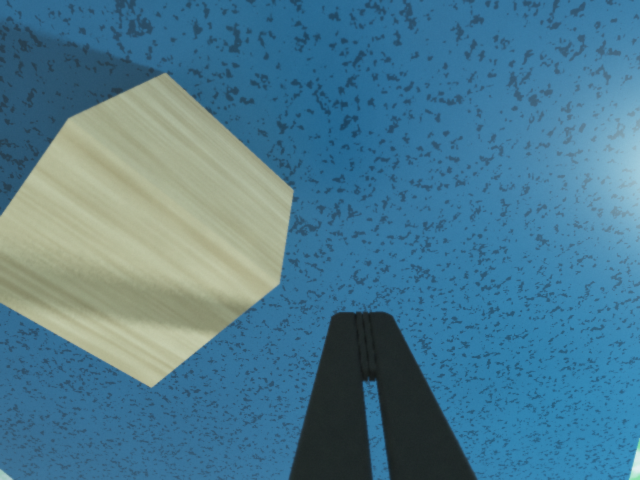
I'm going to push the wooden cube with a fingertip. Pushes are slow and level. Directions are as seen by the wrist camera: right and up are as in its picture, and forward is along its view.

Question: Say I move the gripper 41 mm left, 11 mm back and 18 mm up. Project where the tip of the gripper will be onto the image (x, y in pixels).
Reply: (201, 253)

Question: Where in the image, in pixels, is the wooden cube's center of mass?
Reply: (158, 225)

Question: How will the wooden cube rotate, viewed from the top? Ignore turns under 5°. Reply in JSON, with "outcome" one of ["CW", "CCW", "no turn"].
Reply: {"outcome": "CCW"}

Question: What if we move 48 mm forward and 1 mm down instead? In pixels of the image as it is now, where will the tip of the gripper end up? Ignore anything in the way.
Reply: (348, 296)

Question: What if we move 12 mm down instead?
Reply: (362, 357)
